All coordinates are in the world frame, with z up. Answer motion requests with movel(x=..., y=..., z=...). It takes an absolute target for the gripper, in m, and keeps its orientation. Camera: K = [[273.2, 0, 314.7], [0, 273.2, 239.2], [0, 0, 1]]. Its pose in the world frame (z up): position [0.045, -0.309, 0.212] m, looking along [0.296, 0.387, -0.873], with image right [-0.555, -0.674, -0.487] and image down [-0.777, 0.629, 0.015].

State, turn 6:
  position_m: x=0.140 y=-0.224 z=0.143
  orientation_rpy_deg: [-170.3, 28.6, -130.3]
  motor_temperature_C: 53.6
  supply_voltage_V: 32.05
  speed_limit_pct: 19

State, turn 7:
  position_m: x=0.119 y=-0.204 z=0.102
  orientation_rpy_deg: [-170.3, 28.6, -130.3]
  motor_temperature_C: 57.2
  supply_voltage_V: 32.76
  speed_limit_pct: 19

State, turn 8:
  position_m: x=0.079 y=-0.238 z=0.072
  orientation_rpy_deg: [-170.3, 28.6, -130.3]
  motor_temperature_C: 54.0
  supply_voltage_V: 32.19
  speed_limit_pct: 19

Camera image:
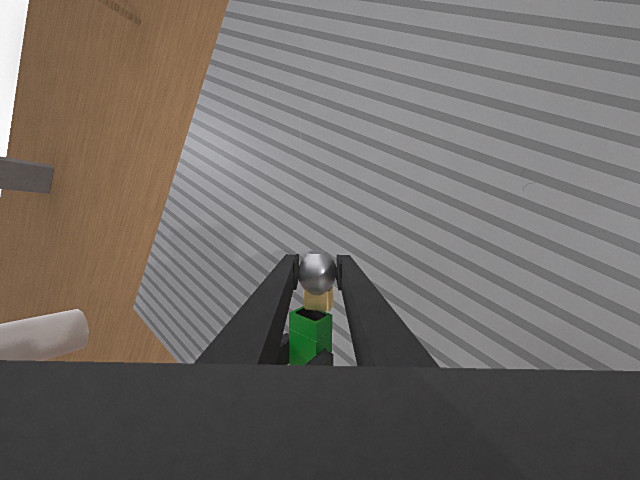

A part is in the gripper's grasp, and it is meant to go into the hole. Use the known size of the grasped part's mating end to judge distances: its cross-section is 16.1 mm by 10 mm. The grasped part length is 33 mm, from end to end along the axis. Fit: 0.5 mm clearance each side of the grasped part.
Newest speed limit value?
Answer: 19%
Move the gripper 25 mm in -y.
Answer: movel(x=0.079, y=-0.263, z=0.072)
